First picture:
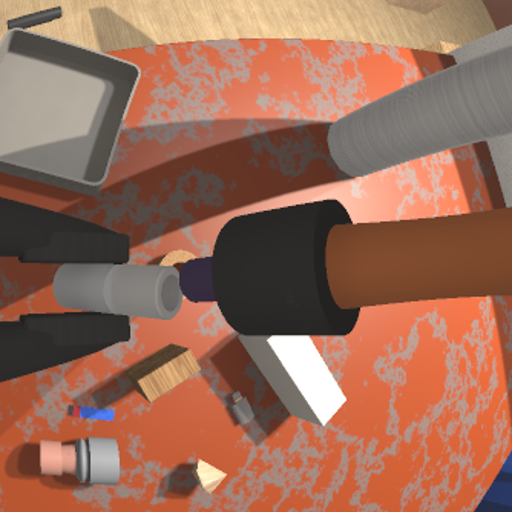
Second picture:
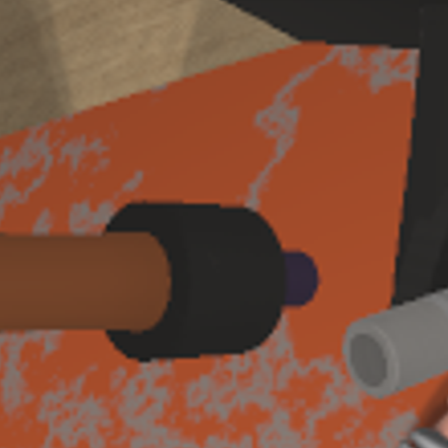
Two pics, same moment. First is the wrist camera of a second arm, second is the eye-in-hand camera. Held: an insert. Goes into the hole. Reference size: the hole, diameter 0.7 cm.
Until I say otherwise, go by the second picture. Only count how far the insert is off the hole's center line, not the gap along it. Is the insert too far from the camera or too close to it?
Too close to the camera, by 9.0 mm.
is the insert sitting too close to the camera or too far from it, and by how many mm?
too close to the camera, 9.0 mm
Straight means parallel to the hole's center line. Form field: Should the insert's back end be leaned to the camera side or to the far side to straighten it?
The back end should be leaned 12.3° to the far side.
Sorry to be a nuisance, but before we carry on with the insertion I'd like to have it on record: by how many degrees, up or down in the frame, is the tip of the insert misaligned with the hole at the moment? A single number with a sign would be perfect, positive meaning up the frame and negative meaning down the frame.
-9.8°
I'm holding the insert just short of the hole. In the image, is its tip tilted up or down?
Down
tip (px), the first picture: (193, 280)
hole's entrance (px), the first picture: (171, 293)
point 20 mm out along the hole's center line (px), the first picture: (272, 299)
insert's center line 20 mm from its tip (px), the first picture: (324, 268)
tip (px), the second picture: (299, 278)
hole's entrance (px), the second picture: (367, 360)
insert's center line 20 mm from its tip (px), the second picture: (156, 281)
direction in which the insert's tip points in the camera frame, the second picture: [0.64, 0.01, 0.77]
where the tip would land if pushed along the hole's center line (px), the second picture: (381, 254)
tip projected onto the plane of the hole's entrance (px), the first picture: (124, 277)
